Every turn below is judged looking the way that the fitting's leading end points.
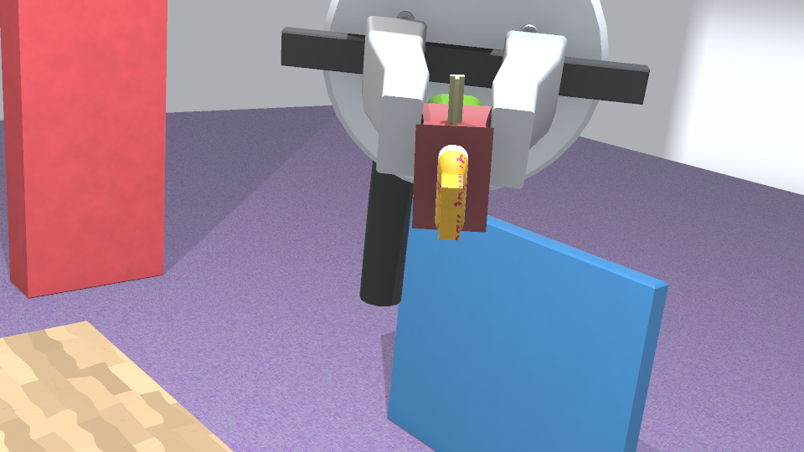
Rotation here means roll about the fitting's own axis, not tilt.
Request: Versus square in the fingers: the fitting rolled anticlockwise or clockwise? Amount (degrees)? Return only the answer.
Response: 3° clockwise
